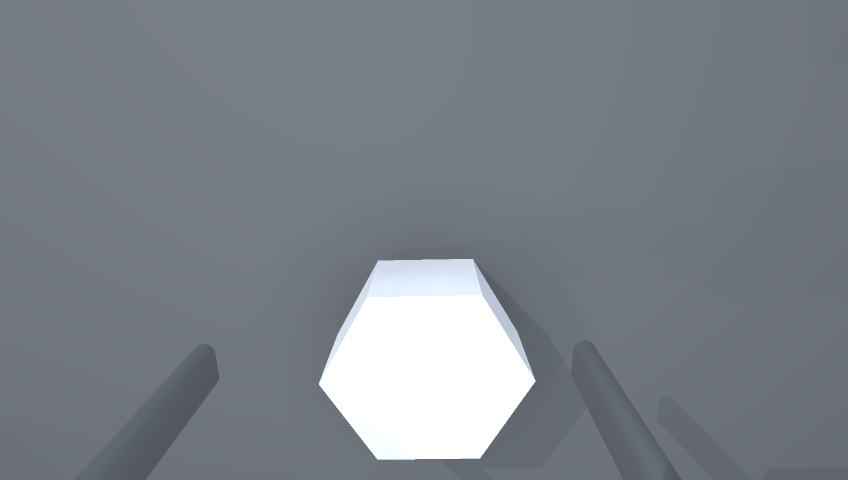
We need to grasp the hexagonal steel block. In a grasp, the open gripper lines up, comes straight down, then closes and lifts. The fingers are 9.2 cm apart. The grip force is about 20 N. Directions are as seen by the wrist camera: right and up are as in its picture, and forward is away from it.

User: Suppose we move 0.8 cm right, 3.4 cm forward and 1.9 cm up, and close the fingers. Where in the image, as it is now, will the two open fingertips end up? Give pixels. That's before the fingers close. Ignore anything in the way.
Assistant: (286, 280) and (562, 277)

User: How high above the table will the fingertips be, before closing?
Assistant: 1.8 cm

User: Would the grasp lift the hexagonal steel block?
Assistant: No

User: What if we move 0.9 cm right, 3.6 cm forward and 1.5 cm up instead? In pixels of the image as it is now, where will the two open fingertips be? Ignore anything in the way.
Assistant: (291, 291) and (564, 288)
